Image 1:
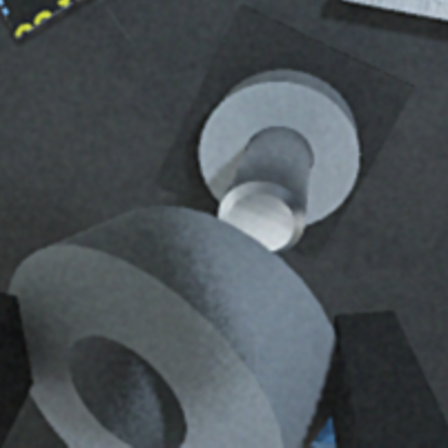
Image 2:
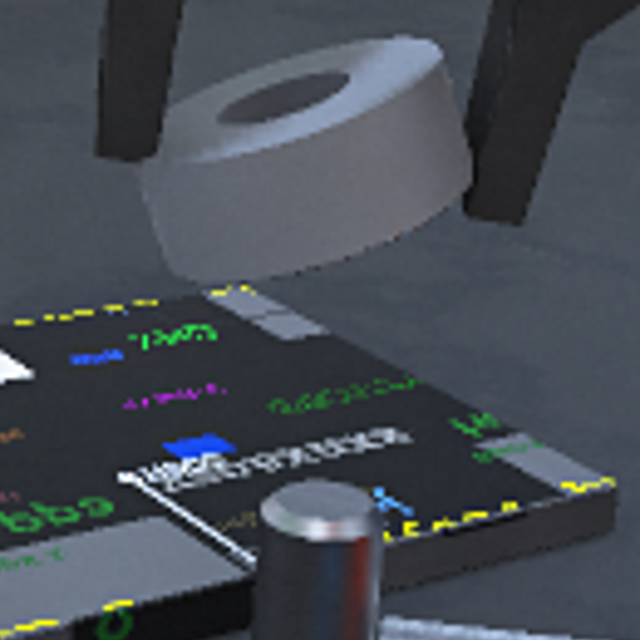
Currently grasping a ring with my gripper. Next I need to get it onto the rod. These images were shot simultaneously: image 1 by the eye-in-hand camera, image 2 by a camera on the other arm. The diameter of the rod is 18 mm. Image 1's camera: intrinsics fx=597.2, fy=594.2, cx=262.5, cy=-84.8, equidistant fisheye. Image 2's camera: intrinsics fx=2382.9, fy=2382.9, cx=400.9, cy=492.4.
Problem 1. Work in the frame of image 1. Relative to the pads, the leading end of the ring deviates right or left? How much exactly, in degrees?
Right, 28 deg
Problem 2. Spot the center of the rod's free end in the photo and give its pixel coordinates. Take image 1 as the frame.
(260, 223)
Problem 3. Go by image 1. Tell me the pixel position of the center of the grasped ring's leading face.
(199, 339)
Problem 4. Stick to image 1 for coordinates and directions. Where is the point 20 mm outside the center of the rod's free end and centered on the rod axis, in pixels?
(246, 270)
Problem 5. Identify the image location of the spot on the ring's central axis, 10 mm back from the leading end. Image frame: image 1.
(157, 372)
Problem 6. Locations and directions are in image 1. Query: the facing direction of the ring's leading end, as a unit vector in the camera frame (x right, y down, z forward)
[0.47, 0.09, 0.88]
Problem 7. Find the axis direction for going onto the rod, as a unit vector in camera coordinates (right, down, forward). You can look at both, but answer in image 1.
[0.11, 0.06, 0.99]
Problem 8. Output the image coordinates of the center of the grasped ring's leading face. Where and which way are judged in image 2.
(321, 215)
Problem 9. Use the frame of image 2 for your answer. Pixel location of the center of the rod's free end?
(324, 500)
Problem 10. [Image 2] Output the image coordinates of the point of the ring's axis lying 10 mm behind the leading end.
(298, 147)
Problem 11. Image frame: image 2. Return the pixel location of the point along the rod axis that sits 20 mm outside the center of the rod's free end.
(335, 369)
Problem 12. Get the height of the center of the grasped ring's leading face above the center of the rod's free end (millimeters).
42.0 mm
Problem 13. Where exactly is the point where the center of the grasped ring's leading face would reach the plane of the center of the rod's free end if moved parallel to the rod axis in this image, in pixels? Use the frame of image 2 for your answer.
(298, 499)
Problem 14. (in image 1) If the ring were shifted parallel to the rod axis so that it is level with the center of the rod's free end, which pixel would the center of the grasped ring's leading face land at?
(242, 222)
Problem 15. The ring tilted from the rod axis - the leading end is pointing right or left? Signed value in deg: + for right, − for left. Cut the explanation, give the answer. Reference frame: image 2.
+22
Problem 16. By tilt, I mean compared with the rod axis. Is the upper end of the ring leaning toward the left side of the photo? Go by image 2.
Yes
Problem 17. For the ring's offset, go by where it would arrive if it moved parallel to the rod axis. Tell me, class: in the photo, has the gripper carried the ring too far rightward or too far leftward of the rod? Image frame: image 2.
It has carried it too far leftward.
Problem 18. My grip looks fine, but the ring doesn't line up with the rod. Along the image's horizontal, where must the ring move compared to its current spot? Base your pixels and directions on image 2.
To the right of it.
